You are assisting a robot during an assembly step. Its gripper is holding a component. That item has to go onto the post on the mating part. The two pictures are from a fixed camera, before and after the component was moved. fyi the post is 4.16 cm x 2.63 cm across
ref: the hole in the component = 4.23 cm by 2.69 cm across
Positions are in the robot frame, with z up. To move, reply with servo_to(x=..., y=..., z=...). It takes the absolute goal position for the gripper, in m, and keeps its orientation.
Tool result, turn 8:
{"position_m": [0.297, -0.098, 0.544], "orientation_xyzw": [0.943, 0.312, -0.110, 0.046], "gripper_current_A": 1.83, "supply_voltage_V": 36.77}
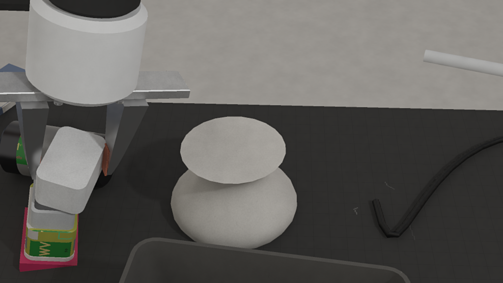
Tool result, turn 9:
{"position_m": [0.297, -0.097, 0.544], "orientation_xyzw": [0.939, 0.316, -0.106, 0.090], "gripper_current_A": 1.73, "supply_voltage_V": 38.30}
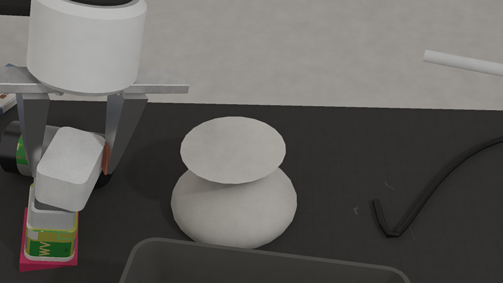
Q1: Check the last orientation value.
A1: [0.939, 0.316, -0.106, 0.090]

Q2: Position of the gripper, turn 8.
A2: [0.297, -0.098, 0.544]
